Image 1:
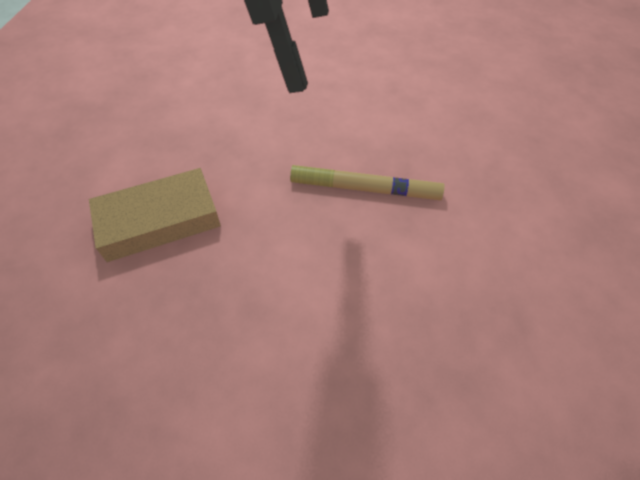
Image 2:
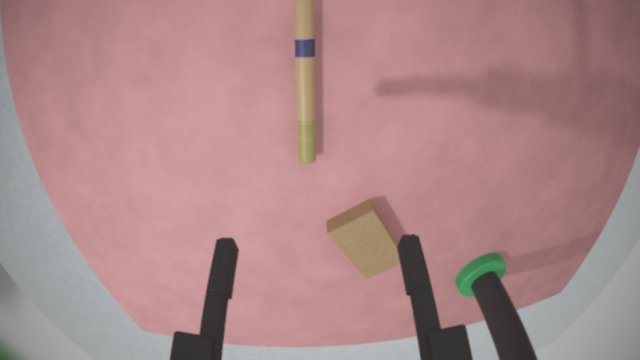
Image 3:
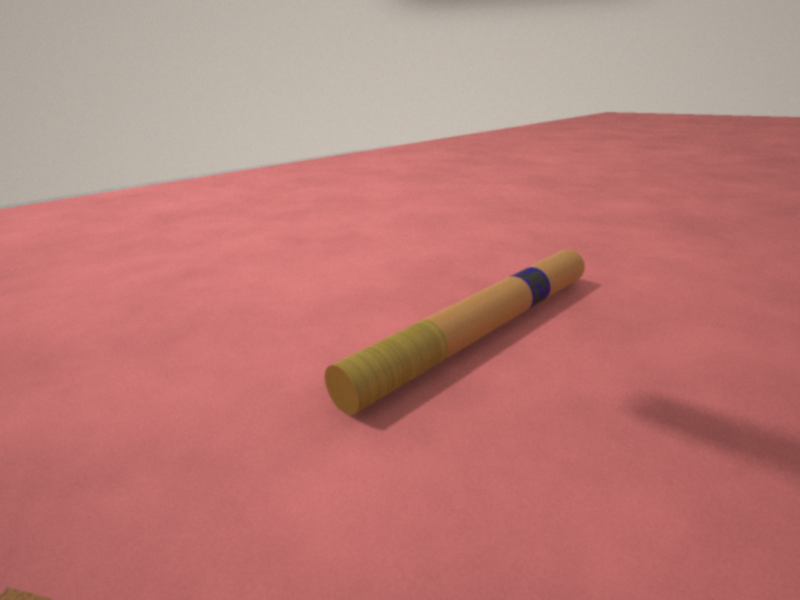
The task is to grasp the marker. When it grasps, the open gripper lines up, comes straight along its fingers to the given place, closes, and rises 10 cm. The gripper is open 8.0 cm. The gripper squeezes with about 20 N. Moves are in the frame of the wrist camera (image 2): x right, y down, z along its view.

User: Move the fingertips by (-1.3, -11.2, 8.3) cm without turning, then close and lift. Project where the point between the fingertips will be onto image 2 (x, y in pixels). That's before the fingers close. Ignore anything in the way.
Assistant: (302, 80)

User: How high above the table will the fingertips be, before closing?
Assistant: 1.0 cm

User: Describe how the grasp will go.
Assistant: It's held firmly, and lifts cleanly.

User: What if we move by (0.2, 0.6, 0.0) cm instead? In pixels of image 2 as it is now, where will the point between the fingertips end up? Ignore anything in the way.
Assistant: (321, 255)

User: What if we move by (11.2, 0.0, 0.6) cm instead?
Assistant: (505, 231)

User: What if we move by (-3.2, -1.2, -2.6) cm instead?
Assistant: (235, 227)

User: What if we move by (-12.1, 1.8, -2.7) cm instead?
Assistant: (89, 271)
